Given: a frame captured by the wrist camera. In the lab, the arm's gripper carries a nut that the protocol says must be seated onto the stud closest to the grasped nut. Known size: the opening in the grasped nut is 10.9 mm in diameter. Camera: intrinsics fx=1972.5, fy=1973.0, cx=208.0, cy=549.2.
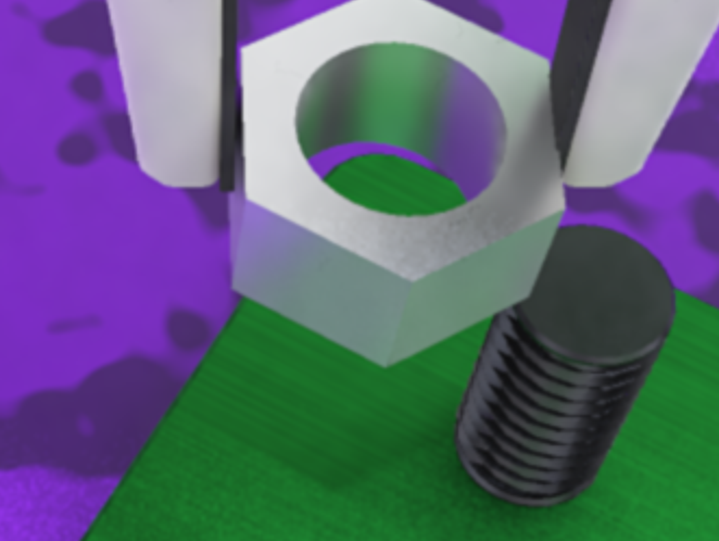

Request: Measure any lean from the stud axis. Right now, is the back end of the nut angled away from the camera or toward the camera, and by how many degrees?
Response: Toward the camera, 2 degrees

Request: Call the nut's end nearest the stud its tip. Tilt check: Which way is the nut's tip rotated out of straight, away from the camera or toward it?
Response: The tip is rotated 2° away from the camera.

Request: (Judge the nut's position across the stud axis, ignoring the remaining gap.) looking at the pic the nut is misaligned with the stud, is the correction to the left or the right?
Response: to the right
